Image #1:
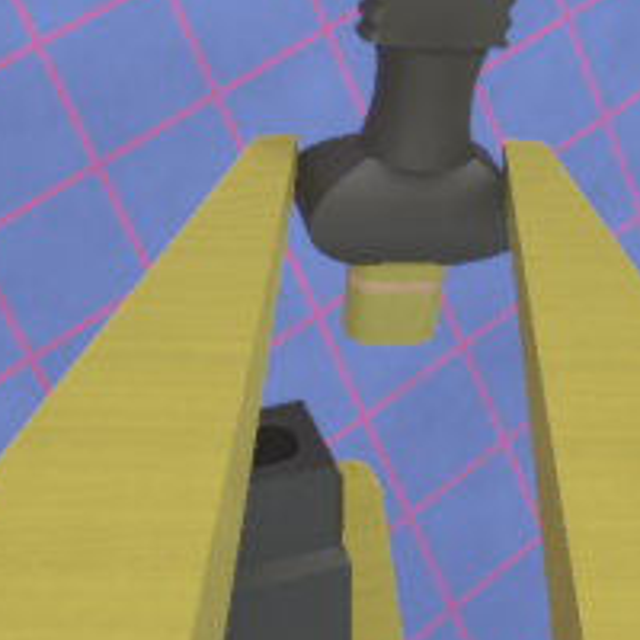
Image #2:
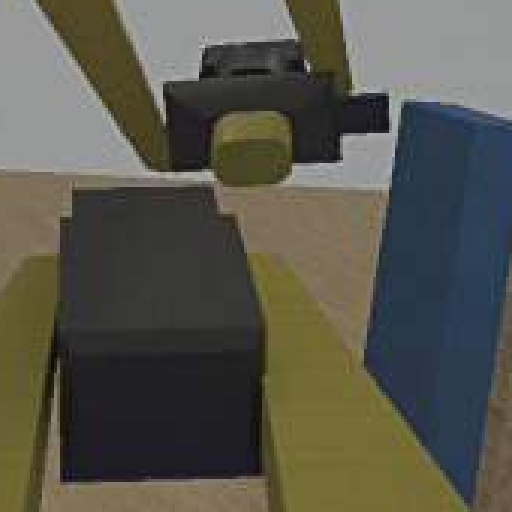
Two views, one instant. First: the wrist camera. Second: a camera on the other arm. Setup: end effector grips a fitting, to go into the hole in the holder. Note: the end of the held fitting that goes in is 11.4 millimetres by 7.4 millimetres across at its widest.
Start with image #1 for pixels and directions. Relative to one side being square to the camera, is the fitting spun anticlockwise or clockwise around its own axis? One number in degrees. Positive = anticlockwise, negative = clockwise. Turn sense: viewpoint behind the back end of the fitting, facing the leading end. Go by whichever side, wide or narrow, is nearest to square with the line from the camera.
19.2

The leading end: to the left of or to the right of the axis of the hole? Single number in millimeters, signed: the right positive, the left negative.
16.5

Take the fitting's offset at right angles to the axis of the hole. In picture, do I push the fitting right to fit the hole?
No

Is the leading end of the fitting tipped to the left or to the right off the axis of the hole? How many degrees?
Left, 7.2 degrees

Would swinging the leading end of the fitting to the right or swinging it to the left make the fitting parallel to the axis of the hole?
Right

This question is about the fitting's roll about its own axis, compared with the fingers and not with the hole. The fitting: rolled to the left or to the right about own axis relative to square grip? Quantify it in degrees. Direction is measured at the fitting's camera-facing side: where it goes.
Right, 15.7 degrees

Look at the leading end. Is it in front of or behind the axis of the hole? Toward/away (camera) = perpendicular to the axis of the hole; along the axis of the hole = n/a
Behind
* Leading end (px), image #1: (386, 329)
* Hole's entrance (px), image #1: (248, 446)
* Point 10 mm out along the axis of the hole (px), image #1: (247, 373)
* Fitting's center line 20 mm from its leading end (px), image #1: (410, 175)
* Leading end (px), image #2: (251, 162)
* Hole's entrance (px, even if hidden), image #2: (142, 237)
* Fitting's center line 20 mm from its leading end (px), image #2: (252, 114)
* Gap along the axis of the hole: 15.2 mm
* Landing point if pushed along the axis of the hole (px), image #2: (265, 203)
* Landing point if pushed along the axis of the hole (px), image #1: (384, 439)
